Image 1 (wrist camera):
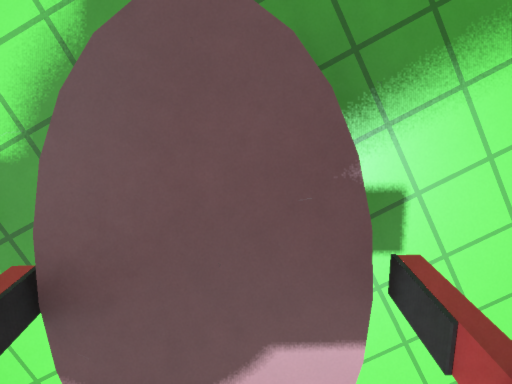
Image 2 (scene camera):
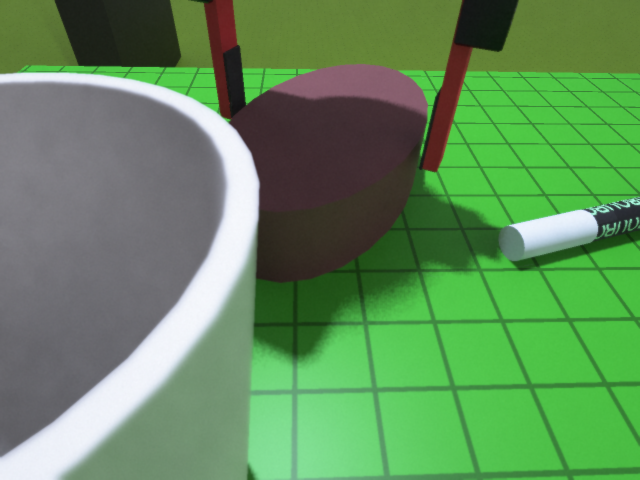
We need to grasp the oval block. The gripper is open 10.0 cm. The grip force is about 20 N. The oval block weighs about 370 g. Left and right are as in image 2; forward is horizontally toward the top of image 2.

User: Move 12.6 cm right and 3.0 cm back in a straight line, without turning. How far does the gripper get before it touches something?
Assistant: About 0.9 cm
